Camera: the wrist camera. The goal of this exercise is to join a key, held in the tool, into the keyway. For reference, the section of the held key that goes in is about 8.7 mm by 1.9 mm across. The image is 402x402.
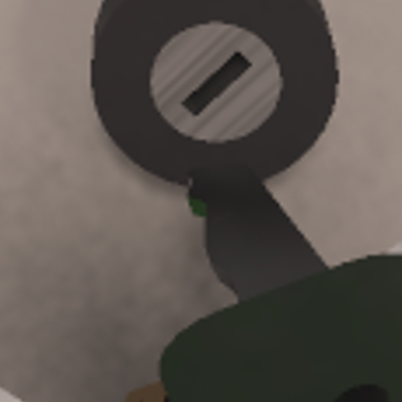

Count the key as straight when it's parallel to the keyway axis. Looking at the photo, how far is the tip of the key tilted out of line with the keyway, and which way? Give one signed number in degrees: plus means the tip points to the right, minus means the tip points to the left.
-12.0°

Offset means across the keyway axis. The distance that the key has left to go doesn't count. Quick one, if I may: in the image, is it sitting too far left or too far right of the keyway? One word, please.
left

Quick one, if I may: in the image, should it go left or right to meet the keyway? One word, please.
right

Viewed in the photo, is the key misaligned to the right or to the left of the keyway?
Left

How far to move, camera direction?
1 mm toward the camera.

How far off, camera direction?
1 mm too far from the camera.

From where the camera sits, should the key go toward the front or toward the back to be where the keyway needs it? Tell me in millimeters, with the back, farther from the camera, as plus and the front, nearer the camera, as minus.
-1 mm

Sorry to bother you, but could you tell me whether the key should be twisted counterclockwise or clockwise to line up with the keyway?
Counterclockwise

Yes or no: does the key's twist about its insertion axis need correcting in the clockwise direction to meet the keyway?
No

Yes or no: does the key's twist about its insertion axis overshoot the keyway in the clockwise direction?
Yes

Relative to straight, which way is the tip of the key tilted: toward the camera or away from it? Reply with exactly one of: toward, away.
away
